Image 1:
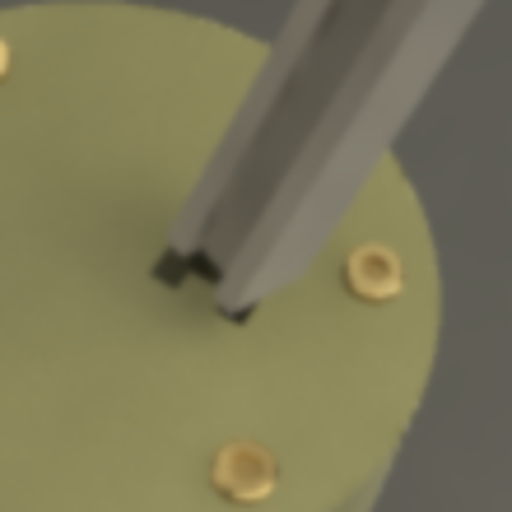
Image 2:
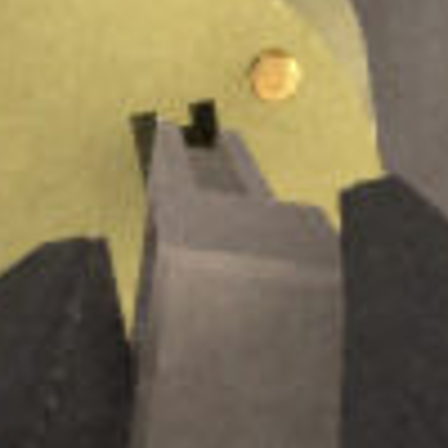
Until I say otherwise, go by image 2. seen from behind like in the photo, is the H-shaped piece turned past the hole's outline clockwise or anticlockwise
clockwise
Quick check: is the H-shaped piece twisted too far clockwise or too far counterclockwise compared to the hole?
clockwise
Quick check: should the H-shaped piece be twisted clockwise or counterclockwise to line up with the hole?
counterclockwise
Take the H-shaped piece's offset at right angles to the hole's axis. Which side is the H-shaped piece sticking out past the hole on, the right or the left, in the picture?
right
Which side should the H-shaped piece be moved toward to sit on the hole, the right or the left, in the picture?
left
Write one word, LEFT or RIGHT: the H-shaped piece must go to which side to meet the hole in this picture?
LEFT
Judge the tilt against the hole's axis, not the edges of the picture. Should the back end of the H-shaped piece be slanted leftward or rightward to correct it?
It should be slanted leftward.
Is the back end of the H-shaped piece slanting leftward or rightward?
It slants rightward.
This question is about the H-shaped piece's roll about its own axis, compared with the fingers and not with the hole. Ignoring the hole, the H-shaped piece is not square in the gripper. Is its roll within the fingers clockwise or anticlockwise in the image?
Clockwise
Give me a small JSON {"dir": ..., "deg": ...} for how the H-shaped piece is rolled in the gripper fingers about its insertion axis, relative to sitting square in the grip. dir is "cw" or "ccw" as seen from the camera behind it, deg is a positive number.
{"dir": "cw", "deg": 19}
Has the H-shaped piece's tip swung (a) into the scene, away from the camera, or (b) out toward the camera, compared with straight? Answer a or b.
a
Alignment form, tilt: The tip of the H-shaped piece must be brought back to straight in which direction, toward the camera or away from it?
The tip must be brought back 14° toward the camera.
